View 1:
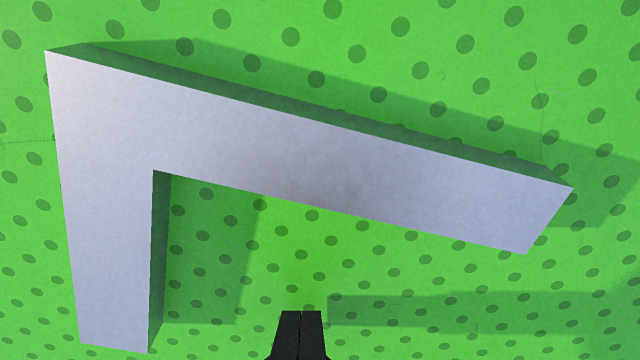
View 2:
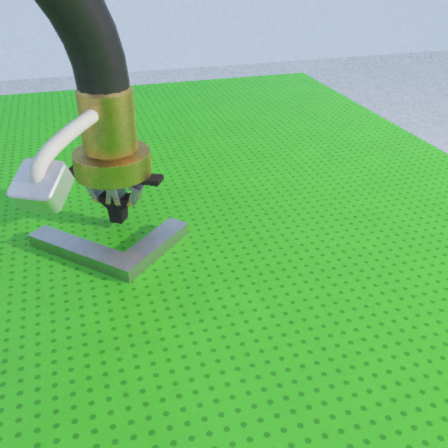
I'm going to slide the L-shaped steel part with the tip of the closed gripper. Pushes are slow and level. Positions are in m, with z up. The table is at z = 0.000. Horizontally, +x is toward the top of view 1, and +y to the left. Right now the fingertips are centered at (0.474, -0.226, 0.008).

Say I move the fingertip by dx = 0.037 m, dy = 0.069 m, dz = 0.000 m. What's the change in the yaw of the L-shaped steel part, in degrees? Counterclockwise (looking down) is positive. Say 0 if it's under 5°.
-20
